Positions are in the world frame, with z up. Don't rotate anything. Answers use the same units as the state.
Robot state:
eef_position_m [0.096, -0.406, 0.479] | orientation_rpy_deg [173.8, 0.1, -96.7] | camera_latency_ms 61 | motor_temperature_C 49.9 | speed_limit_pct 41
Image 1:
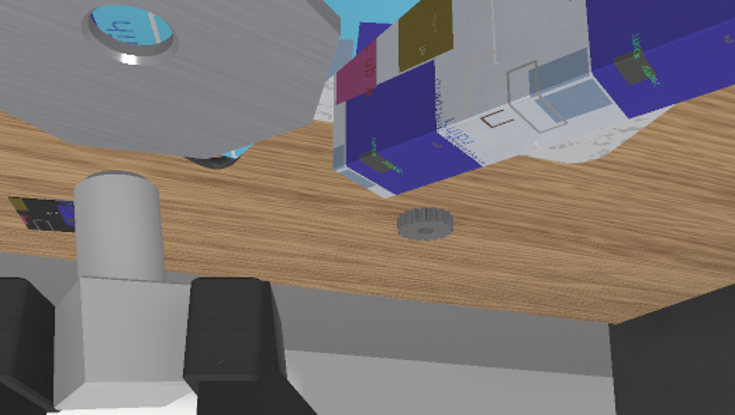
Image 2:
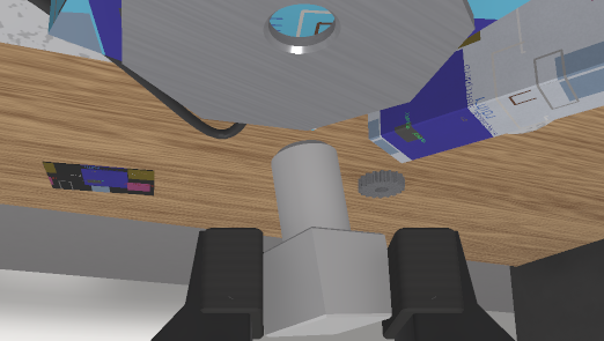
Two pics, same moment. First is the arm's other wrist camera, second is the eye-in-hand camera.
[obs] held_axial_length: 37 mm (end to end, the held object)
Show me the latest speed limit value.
41%

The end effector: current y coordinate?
-0.406 m
